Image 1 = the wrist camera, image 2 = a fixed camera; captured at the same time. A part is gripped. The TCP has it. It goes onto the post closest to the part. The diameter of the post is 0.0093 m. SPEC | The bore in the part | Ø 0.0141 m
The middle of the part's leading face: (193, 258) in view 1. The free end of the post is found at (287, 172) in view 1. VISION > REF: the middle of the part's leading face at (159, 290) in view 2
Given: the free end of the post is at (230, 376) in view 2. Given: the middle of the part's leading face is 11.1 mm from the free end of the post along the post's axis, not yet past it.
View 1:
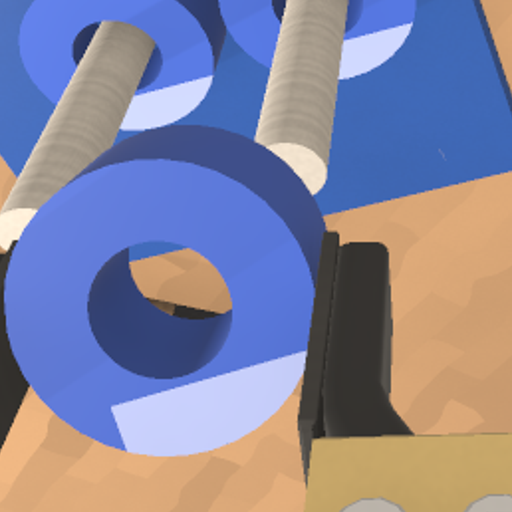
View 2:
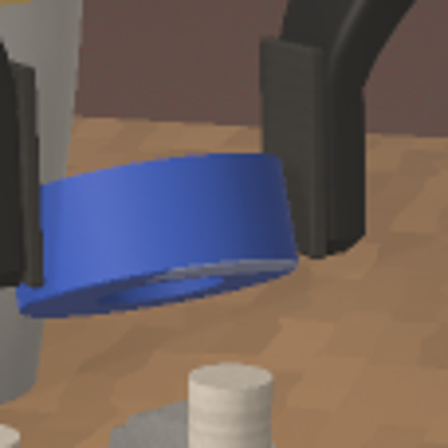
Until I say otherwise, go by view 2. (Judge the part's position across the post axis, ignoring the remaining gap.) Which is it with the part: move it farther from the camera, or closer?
Move it farther from the camera, 5 mm.
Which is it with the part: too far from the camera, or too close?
Too close to the camera, 5 mm.
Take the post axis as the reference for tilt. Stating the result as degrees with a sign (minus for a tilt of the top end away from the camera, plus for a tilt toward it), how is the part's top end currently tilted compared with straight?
-22°
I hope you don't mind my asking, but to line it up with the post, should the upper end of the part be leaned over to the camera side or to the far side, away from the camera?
Camera side
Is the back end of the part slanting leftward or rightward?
It slants leftward.
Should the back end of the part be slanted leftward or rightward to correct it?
It should be slanted rightward.
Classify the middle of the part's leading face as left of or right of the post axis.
left
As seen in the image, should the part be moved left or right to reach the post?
Right
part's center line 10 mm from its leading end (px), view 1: (164, 303)
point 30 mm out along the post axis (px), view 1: (246, 407)
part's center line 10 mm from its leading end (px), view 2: (143, 199)
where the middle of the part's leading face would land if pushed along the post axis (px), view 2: (159, 390)
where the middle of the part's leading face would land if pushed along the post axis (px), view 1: (213, 185)
